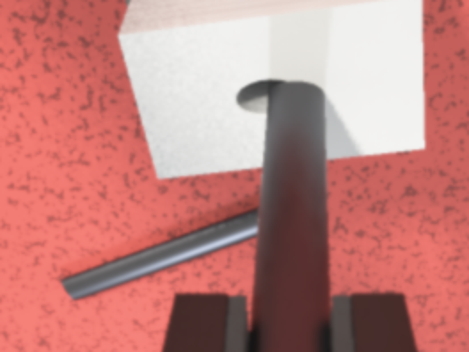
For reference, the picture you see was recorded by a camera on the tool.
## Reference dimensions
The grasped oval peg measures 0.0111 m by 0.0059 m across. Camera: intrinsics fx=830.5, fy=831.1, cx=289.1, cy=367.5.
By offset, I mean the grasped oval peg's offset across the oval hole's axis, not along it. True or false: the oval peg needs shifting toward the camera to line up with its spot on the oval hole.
False

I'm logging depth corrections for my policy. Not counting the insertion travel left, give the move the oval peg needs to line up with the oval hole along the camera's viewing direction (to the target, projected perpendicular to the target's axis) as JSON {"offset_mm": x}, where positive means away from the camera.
{"offset_mm": 0.8}

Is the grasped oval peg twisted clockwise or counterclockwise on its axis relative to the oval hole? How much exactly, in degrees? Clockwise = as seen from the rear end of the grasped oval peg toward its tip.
Clockwise, 7°

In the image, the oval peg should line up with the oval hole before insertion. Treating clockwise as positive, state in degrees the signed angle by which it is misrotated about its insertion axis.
+7°

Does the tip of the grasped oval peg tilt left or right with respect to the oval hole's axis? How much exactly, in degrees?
Right, 1°

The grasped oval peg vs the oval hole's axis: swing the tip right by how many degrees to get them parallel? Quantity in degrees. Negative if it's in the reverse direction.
-1
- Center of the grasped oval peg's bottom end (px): [296, 94]
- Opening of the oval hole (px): [267, 97]
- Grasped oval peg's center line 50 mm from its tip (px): [292, 245]
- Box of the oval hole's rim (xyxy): [236, 79, 298, 114]
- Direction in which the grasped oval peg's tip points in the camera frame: [0.02, -0.69, 0.72]
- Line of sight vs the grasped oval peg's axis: 26°
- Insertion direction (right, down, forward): [0.00, -0.70, 0.71]
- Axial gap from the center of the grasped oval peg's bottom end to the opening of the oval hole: 0.2 mm
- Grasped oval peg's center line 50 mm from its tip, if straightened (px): [298, 248]
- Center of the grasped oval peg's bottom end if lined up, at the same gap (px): [267, 97]
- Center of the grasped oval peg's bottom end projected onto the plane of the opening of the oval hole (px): [296, 93]
